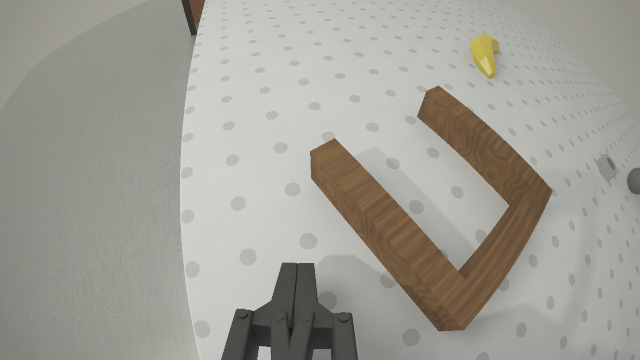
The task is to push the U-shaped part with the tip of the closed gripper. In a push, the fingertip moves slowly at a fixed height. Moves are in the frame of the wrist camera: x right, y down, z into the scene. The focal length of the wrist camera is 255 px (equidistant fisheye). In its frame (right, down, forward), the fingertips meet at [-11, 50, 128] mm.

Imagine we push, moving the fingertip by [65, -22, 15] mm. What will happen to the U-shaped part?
It slides along with almost no turn.

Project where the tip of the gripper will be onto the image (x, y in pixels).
[410, 227]
